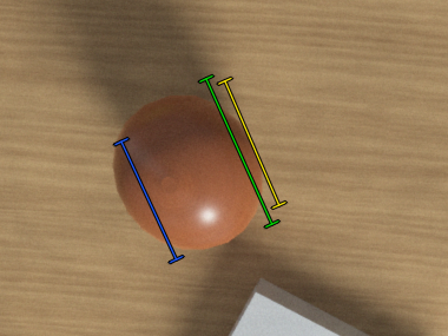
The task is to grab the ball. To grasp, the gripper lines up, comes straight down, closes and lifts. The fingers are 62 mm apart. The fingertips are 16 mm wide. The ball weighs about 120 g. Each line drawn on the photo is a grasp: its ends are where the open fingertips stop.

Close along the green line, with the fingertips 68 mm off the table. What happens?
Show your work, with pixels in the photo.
Open fingertips: [206, 78] and [271, 224]
Way in: clear.
Between the pads: nothing. They close 5 mm short of it.
Answer: The fingers miss it, and close on air.
